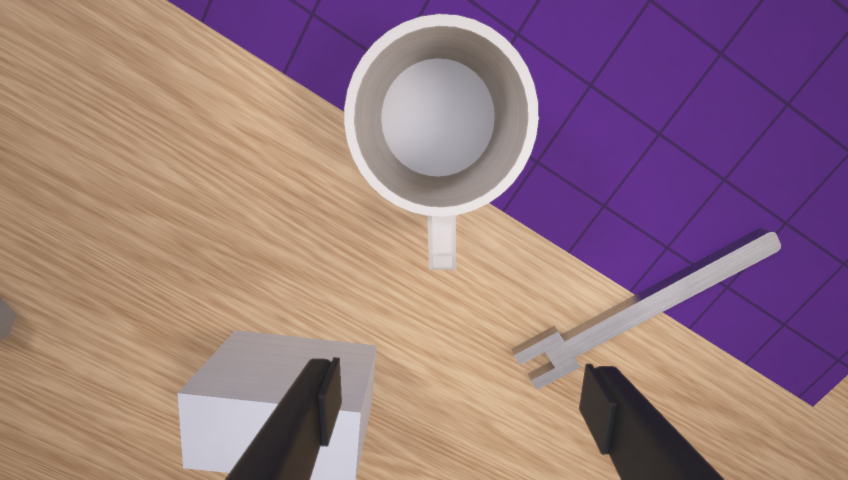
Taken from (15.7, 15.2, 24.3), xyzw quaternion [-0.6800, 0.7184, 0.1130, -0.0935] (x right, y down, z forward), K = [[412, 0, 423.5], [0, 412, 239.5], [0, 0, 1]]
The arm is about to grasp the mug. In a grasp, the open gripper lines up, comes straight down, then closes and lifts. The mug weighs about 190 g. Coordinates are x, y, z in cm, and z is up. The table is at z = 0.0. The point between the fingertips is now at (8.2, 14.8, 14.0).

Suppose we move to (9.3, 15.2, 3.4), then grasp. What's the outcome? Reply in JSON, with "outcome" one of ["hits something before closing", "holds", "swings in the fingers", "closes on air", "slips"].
{"outcome": "holds"}

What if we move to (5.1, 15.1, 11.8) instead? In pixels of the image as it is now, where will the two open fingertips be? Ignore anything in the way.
(353, 418) and (546, 423)

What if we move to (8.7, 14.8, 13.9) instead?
(339, 362) and (581, 369)

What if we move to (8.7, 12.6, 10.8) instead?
(418, 311) and (614, 315)

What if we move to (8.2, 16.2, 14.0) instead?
(294, 381) and (533, 387)

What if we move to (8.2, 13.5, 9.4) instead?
(397, 307) and (573, 312)

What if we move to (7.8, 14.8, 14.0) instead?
(342, 391) and (580, 397)

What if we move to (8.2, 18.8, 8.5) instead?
(275, 304) and (440, 307)

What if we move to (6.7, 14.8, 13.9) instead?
(347, 419) and (577, 425)
